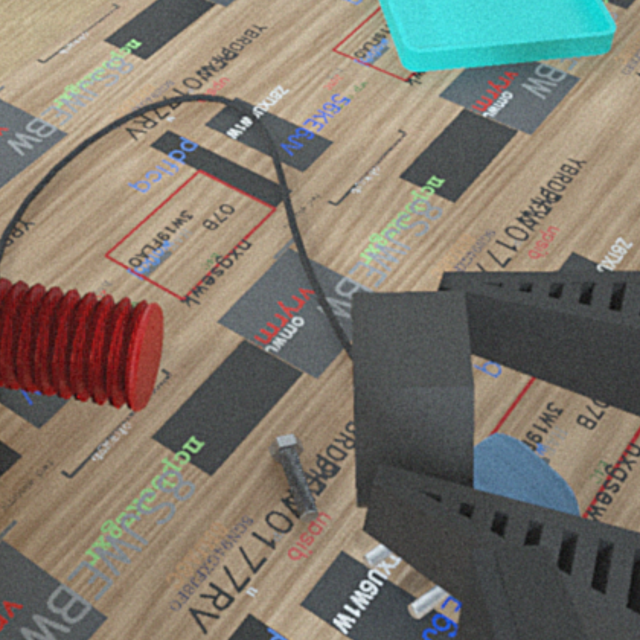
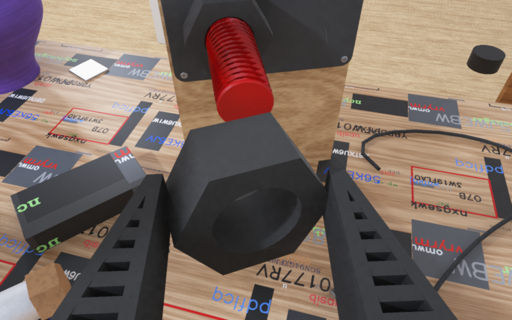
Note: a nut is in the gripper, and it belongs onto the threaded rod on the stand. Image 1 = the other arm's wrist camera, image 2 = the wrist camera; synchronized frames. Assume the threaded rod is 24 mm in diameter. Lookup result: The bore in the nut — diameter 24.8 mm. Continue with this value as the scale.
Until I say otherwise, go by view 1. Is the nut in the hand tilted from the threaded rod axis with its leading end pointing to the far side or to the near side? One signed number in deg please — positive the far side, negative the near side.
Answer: -2
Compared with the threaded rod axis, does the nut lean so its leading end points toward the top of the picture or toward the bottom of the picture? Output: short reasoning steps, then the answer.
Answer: Leading end at (353, 403)
20 mm back along its center line: (461, 402)
If it were straight, that would be at (460, 421)
The difference has a component of 18.6 px toward the top of the picture
At about 5.34 px/mm, that's 18.6 / 5.34 = 3.5 mm
Its back end leans asin(3.5 / 20) = 10° that way, so its leading end points toward the bottom of the picture
Final answer: down
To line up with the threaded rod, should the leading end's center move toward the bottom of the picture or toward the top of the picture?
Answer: up
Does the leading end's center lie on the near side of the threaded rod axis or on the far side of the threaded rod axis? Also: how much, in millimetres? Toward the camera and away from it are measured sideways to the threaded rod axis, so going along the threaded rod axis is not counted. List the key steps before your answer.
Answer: View 1: leading end at (353, 403), threaded rod at (150, 357)
View 2: leading end at (235, 172), threaded rod at (245, 105)
Let g be the gap along the axis, d the offset away from view 1's camera, and s the offset downward in view 1
s ≈ 2.2 mm
In view 1 it looks 39.6 mm out along the axis: 0.98 g + 0.21 d = 39.6
In view 2 it looks 18.4 mm out along the axis: 0.62 g + 0.7 d + 0.36 s = 18.4
Solving: g = 43.2 mm, d = -13.1 mm
Final answer: near side, 13.1 mm
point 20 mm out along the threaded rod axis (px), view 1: (244, 373)
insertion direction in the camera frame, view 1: [-0.97, -0.15, 0.20]
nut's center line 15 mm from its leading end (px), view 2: (251, 208)
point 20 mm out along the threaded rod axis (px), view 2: (254, 139)
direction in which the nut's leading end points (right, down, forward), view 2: [-0.33, -0.62, 0.71]
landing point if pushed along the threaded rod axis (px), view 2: (220, 88)
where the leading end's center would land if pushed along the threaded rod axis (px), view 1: (135, 365)
